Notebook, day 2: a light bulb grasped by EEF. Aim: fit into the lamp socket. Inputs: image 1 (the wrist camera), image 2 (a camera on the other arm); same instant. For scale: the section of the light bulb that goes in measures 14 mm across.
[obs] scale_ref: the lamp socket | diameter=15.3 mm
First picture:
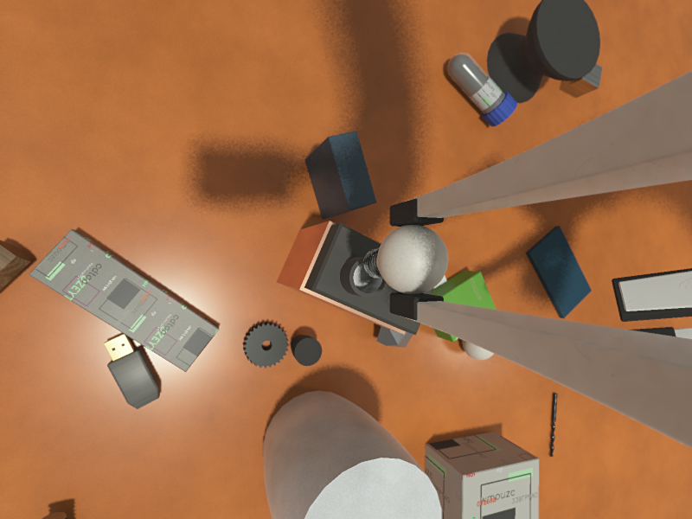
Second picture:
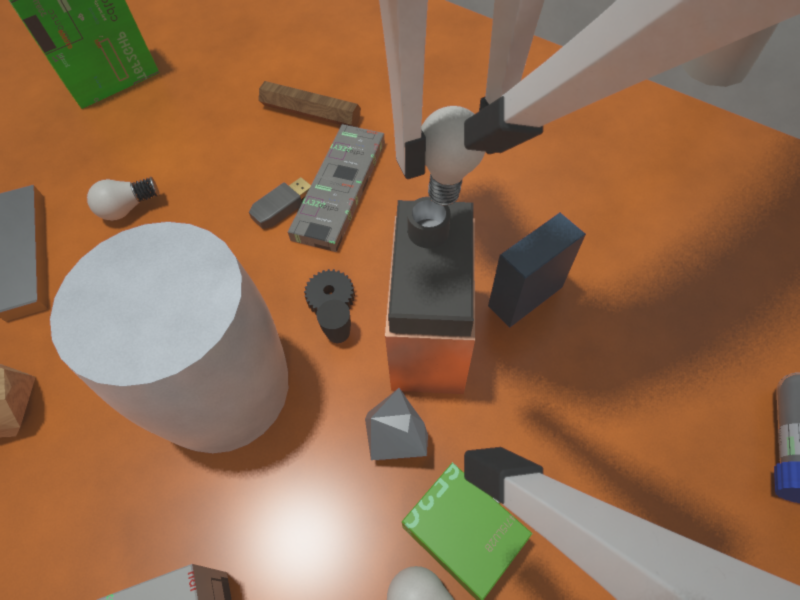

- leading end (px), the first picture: (376, 263)
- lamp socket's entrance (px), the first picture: (368, 277)
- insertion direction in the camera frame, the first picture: [-0.35, 0.00, 0.94]
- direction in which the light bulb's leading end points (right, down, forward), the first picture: [-0.38, 0.06, 0.92]
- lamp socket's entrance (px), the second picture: (428, 213)
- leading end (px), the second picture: (443, 193)
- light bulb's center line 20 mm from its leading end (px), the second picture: (449, 161)
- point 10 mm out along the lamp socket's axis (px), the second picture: (429, 198)
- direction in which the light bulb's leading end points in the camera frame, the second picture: [-0.04, 0.49, 0.87]
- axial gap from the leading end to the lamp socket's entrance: 9.8 mm
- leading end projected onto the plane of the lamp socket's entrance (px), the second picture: (442, 208)
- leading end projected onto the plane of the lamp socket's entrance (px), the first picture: (367, 263)
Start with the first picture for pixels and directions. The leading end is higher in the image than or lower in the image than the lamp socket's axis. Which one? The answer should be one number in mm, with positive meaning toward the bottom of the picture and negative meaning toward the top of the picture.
-6.7
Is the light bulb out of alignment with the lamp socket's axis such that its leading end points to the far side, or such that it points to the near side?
near side
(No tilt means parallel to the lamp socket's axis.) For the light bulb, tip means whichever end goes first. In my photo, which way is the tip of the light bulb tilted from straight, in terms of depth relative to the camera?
Toward the camera
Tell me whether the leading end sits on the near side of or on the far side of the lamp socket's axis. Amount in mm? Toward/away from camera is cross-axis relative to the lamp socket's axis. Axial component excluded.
0.8 mm to the near side
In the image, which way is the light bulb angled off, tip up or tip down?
Tip down
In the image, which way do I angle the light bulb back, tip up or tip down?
Tip up
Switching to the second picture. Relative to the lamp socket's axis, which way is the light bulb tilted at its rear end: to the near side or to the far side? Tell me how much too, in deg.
0 degrees
